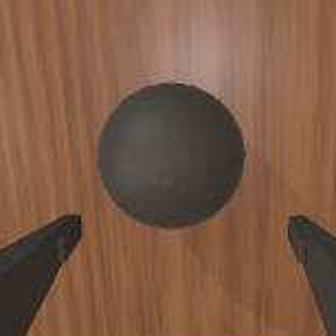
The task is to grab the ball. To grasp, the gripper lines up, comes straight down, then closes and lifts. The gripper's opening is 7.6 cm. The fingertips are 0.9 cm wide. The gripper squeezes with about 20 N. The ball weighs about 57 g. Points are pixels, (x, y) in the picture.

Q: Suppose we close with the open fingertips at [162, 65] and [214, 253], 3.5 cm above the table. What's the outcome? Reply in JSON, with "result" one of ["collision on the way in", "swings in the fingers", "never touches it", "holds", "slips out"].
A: {"result": "holds"}
